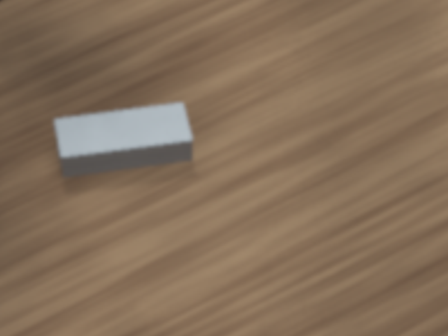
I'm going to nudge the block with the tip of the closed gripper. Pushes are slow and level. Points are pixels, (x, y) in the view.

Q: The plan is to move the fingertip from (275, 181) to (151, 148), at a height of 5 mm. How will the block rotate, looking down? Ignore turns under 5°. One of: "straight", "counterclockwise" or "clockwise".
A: counterclockwise
